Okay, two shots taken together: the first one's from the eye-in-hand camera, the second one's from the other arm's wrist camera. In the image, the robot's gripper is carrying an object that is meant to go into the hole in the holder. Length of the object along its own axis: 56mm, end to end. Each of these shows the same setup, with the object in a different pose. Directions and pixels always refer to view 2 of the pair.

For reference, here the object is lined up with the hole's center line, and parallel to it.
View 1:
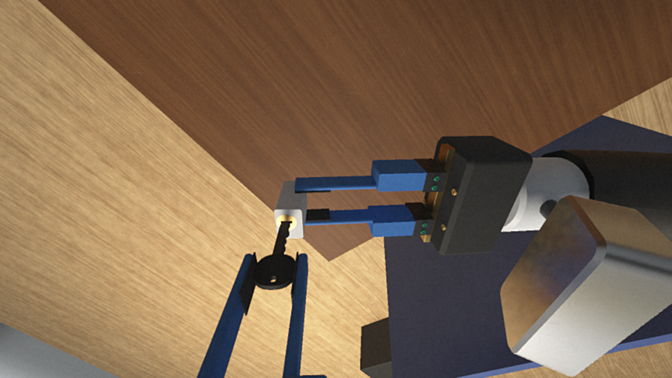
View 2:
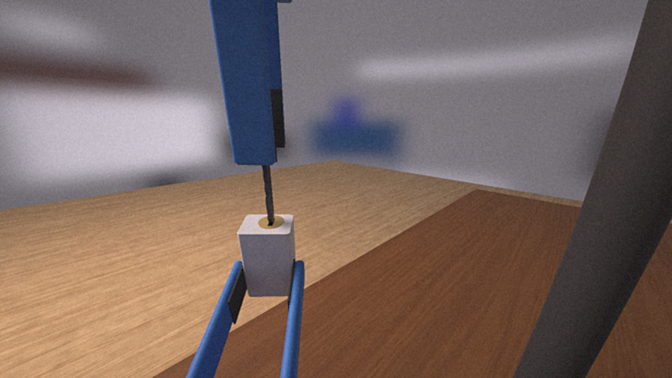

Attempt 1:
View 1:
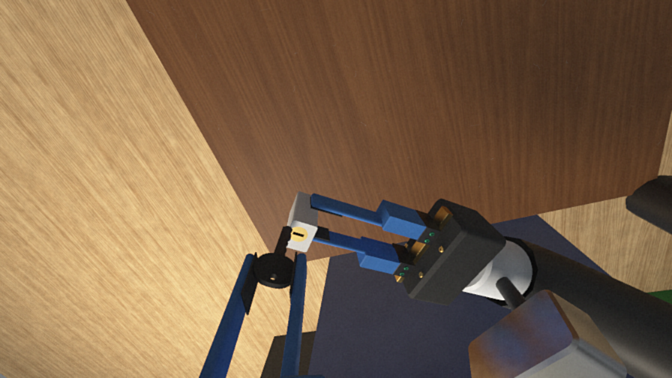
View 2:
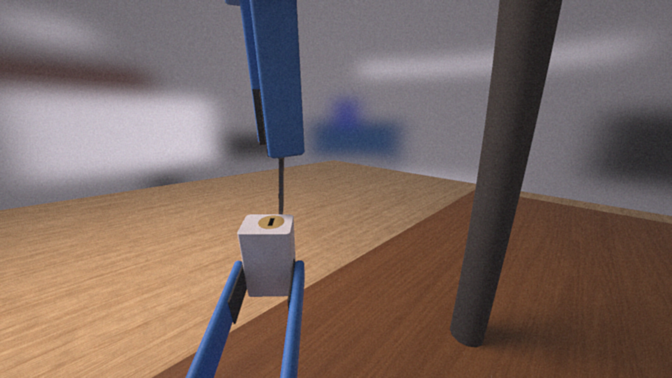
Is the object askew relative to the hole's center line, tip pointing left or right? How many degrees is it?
4 deg left
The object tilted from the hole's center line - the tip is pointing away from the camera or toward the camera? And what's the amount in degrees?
3 deg toward
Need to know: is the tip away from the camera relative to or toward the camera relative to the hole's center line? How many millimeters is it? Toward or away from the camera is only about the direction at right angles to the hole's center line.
7.7 mm away
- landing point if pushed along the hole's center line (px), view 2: (281, 213)
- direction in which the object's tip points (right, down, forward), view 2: [-0.09, 0.92, 0.37]

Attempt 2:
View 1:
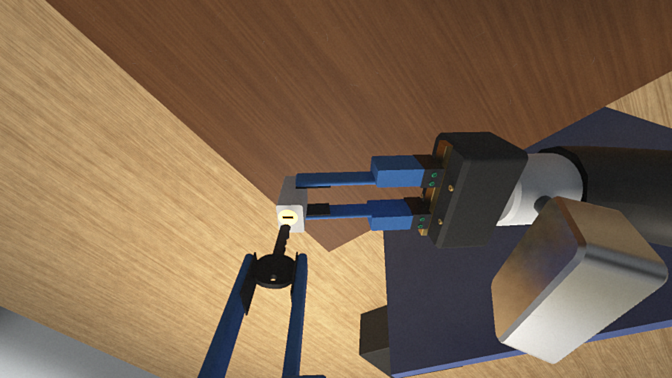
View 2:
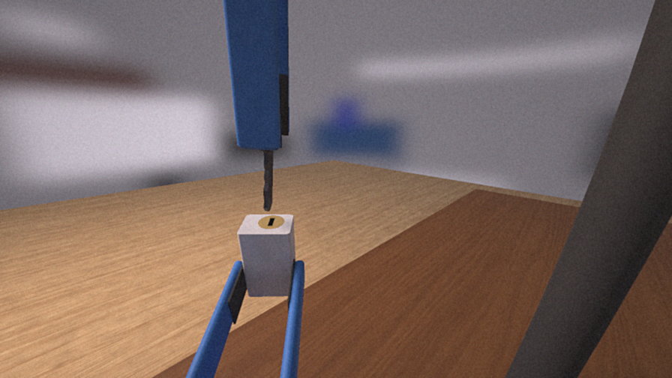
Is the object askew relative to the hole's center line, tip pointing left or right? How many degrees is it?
5 deg left
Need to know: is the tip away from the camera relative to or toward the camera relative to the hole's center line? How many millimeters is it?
0.4 mm away
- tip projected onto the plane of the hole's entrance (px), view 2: (268, 221)
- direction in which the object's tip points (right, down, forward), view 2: [-0.13, 0.89, 0.43]

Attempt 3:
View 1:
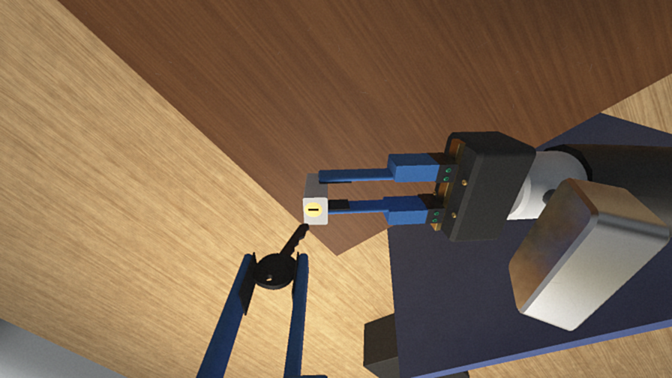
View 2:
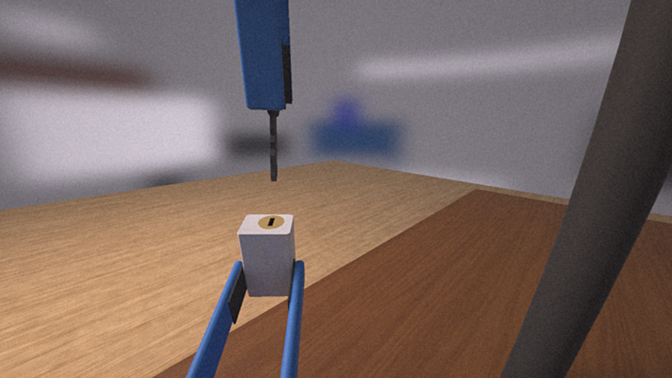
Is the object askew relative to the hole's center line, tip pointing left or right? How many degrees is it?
4 deg left
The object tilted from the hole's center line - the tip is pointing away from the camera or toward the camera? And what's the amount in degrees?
19 deg toward
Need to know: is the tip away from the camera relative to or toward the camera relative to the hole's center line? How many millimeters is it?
3.1 mm away
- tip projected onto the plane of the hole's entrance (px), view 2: (277, 218)
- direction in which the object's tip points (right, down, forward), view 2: [-0.02, 0.99, 0.12]
